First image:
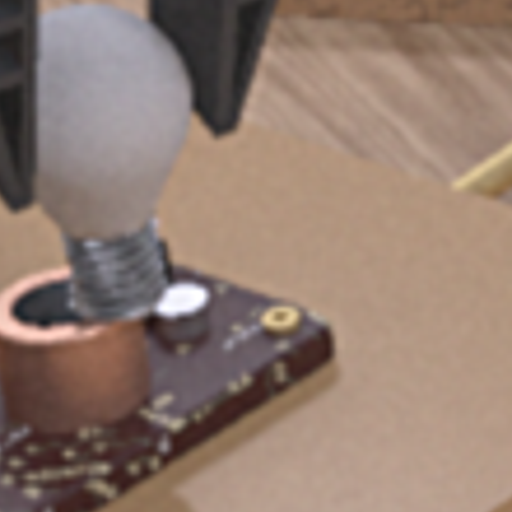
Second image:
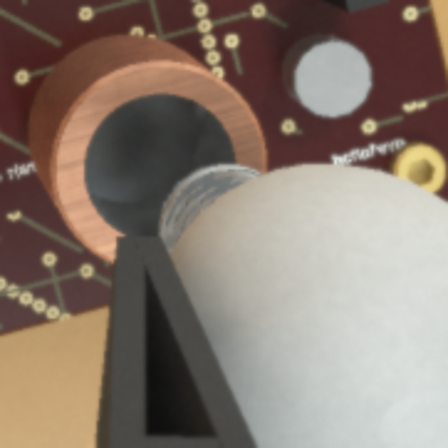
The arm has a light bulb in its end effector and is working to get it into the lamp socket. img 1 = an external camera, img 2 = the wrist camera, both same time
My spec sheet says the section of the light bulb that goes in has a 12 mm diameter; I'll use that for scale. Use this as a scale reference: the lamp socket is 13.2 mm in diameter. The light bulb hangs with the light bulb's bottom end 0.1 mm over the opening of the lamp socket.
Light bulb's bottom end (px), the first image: (121,300)
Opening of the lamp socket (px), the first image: (61,302)
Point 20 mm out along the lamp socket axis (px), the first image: (36,159)
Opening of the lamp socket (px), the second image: (159,168)
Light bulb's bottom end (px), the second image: (224,228)
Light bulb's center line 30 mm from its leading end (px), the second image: (353,366)
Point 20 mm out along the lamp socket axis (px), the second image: (226,242)
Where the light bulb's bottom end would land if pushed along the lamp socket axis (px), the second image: (223,227)
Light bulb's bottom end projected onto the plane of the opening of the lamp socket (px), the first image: (121,301)

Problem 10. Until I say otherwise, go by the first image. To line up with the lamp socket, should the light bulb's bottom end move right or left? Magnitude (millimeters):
Left, 7.2 mm

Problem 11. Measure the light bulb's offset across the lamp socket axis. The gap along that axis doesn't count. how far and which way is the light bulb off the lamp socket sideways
7.2 mm right

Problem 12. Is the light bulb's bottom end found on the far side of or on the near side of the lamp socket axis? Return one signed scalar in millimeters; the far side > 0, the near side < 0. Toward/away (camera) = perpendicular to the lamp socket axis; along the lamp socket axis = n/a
-2.8

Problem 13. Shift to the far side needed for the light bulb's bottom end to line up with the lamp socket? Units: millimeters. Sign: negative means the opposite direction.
2.8

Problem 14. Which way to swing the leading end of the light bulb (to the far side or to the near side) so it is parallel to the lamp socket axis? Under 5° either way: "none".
none
